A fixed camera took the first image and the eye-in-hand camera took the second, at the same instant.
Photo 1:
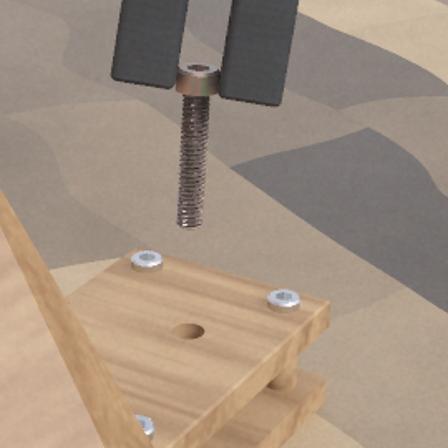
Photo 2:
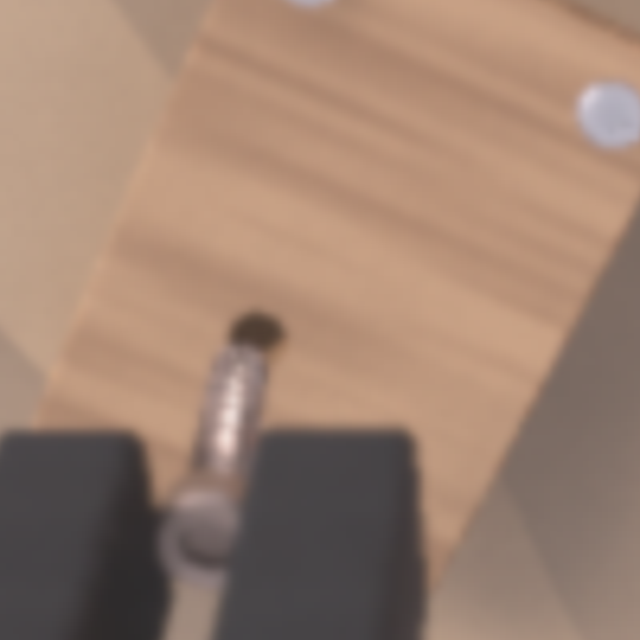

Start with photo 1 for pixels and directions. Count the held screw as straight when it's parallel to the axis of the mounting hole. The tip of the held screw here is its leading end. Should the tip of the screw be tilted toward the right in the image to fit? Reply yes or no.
yes
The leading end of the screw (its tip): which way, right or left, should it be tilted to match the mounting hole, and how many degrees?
Right, 2.2°
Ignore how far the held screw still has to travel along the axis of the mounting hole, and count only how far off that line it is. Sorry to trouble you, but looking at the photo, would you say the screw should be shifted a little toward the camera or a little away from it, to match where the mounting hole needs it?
away
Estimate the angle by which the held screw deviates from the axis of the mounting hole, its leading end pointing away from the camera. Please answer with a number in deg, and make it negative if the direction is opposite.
-4.6
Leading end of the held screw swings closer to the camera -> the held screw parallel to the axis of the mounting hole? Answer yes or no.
no
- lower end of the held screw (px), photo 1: (189, 225)
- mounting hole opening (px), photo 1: (188, 331)
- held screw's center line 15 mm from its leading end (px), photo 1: (194, 126)
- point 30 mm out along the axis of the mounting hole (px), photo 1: (191, 150)
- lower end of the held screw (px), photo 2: (239, 369)
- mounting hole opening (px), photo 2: (256, 341)
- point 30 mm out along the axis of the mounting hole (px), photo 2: (239, 492)
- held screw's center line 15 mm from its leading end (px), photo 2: (221, 473)
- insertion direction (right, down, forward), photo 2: [-0.13, -0.44, 0.89]
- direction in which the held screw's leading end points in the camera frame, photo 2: [-0.10, -0.51, 0.85]
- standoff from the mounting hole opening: 20 mm
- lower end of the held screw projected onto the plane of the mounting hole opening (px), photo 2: (252, 284)
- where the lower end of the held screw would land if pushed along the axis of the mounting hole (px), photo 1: (187, 346)
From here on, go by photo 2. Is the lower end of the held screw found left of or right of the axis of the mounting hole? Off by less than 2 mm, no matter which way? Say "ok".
ok
